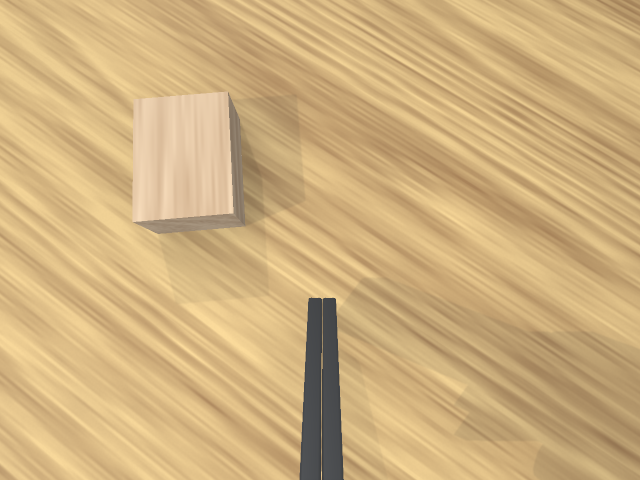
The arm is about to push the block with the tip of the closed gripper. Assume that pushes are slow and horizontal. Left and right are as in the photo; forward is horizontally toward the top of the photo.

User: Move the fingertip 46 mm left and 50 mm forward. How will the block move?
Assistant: It slides along with almost no turn.
